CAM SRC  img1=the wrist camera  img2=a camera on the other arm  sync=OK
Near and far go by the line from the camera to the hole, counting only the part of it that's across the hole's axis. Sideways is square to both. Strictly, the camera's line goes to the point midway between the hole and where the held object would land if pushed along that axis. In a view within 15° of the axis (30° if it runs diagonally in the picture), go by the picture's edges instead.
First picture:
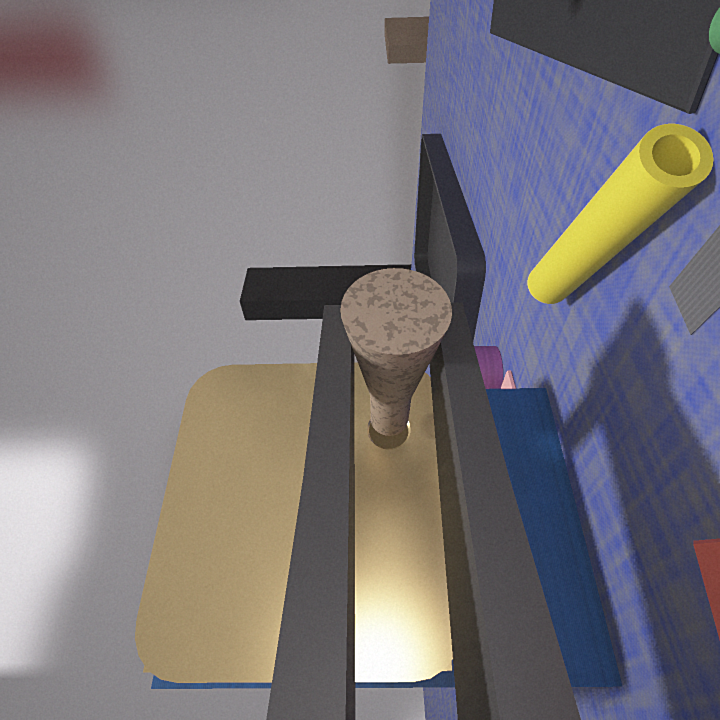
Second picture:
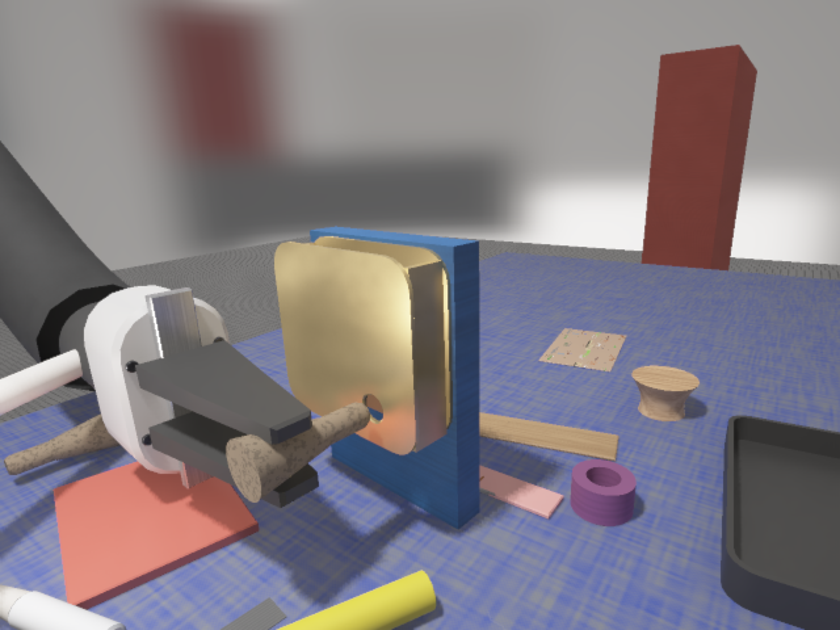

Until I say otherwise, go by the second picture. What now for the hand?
It's lined up and straight, so guide it straight in.
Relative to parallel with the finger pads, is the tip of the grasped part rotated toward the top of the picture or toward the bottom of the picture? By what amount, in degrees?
0°
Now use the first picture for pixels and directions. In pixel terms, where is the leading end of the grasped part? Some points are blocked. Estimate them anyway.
[389, 421]
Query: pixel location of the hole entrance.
[388, 429]
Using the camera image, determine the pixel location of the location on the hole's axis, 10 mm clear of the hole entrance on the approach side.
[389, 413]
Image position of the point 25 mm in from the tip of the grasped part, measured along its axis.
[391, 376]
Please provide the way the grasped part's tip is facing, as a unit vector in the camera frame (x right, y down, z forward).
[0.03, 0.55, 0.83]
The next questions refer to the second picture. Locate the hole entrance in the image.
[372, 408]
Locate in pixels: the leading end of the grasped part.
[363, 413]
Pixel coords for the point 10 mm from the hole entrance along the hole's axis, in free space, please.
[353, 417]
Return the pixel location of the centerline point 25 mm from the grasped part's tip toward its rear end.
[310, 438]
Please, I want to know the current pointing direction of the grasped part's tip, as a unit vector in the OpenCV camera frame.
[0.67, -0.24, 0.70]
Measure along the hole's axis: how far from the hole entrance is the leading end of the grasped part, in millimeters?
4.9 mm
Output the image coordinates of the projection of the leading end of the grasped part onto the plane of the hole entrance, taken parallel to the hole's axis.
[372, 408]
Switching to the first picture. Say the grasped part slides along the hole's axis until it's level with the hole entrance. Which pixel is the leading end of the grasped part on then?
[388, 429]
